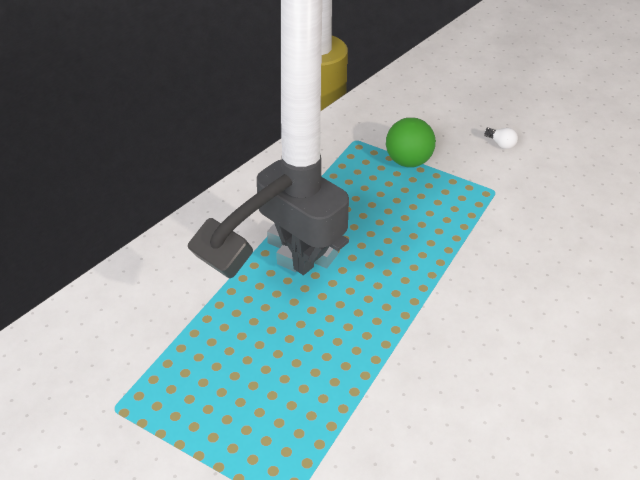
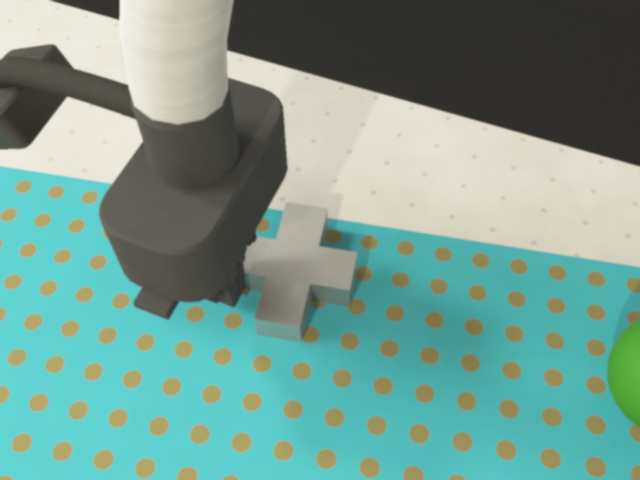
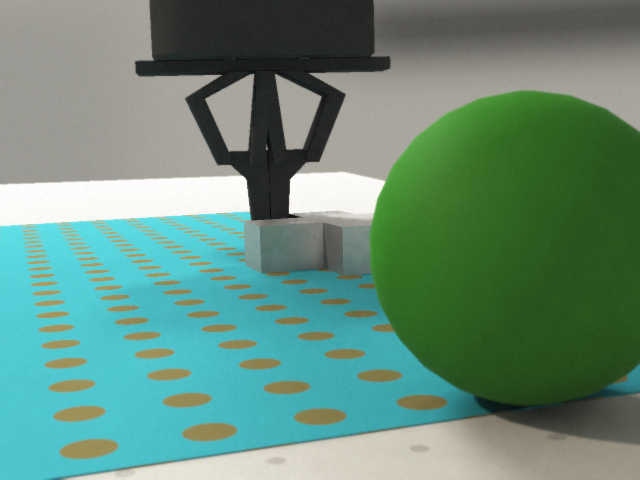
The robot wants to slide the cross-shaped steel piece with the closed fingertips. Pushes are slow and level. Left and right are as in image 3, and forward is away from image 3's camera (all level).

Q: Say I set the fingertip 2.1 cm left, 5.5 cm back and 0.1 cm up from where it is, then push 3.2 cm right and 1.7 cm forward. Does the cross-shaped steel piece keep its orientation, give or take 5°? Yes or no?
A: Yes

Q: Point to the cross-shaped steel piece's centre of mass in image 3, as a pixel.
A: (340, 240)
